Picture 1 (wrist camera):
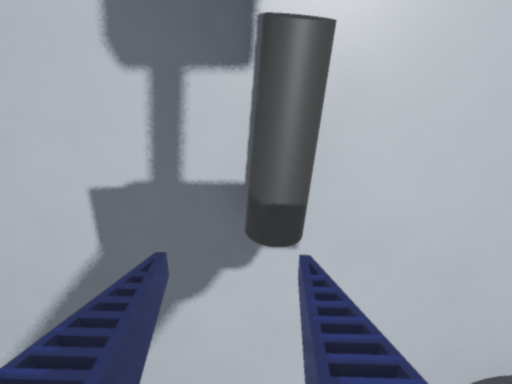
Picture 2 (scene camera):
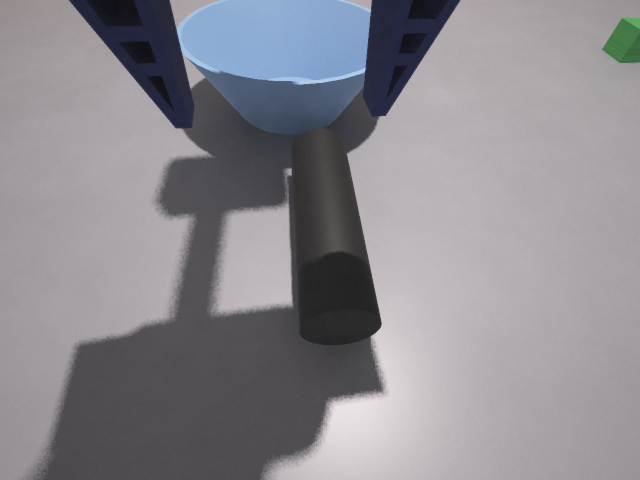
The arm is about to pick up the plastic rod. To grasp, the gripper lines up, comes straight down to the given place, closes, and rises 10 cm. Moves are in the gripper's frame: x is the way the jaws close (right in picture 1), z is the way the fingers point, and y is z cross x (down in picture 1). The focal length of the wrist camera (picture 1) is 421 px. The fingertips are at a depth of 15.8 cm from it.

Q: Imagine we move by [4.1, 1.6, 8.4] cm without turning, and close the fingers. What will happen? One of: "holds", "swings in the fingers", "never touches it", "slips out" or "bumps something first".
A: bumps something first
